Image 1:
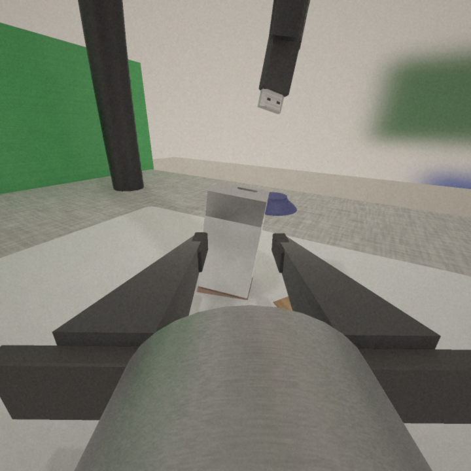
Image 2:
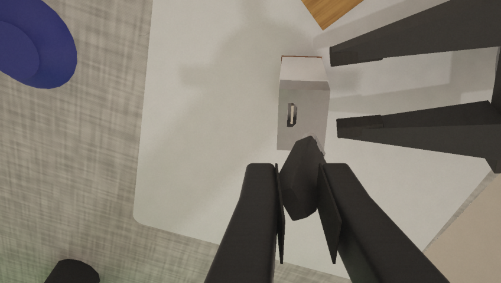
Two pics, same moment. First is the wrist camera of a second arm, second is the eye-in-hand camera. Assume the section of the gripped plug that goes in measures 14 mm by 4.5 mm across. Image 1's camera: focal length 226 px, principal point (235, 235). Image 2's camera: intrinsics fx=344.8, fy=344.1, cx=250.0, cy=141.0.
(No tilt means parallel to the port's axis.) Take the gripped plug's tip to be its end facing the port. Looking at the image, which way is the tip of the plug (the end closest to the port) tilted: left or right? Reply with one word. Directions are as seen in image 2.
right
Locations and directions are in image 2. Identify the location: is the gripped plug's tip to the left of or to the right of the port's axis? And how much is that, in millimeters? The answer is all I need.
right, 11 mm
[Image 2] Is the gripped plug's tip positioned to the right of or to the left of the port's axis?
right
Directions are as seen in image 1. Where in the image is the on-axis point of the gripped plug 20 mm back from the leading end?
(278, 70)
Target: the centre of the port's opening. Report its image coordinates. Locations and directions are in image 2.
(292, 115)
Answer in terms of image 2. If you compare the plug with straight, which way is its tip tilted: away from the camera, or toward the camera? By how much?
Away from the camera, 2 degrees
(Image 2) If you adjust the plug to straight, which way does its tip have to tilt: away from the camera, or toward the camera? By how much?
Toward the camera, 2 degrees
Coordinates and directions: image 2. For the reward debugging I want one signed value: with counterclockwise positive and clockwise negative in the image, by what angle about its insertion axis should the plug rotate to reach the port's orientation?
-31°
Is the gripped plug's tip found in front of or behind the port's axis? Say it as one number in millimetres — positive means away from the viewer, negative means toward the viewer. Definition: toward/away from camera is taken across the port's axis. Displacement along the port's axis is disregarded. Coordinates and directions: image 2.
-5
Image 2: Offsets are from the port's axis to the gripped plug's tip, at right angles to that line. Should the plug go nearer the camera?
No
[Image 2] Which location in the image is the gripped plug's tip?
(315, 145)
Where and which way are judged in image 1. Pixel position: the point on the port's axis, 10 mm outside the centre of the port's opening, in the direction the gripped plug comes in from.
(249, 175)
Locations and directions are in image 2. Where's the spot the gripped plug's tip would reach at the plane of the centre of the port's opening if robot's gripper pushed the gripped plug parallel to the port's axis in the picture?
(310, 105)
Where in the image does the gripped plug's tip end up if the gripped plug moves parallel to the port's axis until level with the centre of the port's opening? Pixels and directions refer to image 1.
(254, 195)
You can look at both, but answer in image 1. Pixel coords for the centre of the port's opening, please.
(247, 189)
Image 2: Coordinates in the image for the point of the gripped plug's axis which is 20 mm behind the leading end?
(307, 166)
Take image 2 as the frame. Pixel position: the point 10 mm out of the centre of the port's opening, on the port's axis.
(292, 122)
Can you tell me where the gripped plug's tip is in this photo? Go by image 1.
(269, 110)
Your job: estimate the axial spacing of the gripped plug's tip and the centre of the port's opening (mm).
50 mm
